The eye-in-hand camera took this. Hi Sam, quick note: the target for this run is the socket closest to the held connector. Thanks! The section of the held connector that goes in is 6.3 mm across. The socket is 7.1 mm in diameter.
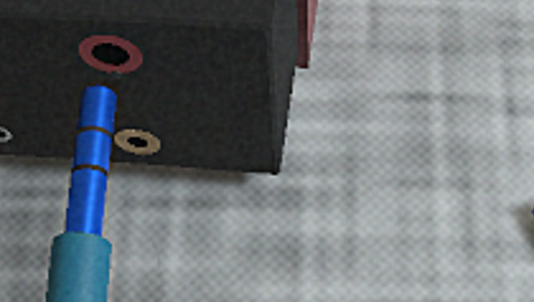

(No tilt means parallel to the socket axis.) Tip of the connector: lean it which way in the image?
Right
